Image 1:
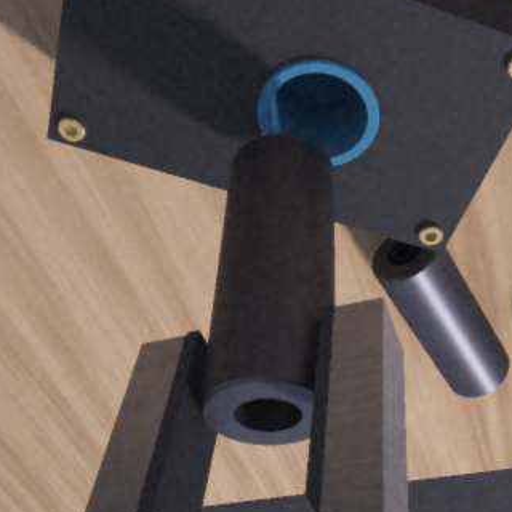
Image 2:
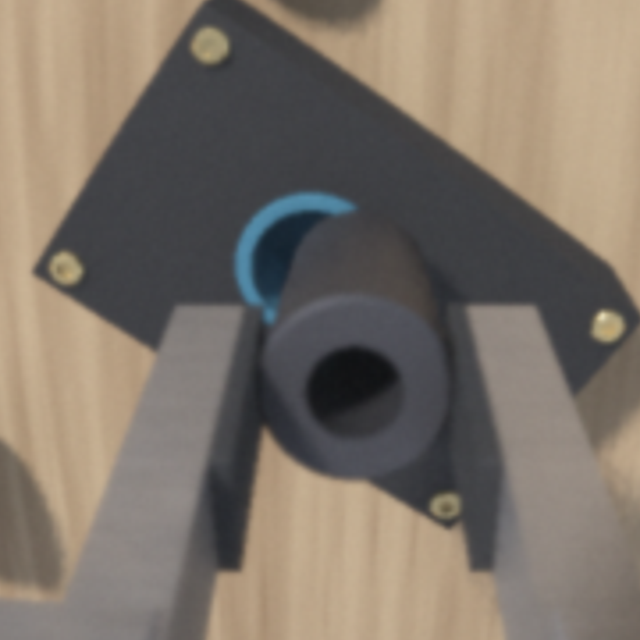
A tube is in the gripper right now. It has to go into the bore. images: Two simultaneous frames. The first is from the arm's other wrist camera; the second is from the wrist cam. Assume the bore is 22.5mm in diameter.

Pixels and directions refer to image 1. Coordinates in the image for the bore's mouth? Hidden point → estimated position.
[318, 117]
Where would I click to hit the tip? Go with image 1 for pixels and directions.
[282, 173]
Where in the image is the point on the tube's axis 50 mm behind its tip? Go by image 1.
[270, 375]
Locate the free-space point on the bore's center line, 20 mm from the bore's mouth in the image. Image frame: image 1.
[311, 167]
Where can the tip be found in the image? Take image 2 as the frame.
[359, 275]
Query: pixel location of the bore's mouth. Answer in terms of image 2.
[311, 268]
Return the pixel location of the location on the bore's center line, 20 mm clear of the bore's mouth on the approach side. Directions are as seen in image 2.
[306, 314]
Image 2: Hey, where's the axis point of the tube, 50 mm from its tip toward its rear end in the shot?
[355, 371]
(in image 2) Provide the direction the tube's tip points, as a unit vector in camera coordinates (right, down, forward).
[0.01, -0.27, 0.96]
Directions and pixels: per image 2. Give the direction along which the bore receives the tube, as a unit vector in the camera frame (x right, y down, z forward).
[0.00, -0.42, 0.91]
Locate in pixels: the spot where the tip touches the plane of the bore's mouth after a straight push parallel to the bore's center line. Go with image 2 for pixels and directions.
[358, 247]
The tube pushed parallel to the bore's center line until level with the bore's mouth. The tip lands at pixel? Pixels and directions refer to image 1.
[288, 140]
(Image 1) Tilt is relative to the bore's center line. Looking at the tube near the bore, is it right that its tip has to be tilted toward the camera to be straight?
No
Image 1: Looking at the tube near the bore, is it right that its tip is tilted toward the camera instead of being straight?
Yes
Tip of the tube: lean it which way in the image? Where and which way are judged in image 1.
Right
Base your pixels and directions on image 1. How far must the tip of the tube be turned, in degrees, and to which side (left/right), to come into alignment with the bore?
4.6 degrees, right
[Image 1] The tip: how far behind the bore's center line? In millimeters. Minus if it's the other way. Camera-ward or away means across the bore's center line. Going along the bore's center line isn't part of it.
7
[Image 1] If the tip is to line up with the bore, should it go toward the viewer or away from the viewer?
toward
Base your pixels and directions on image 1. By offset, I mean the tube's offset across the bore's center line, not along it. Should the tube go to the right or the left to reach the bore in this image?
The right
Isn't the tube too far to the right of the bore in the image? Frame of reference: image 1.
No
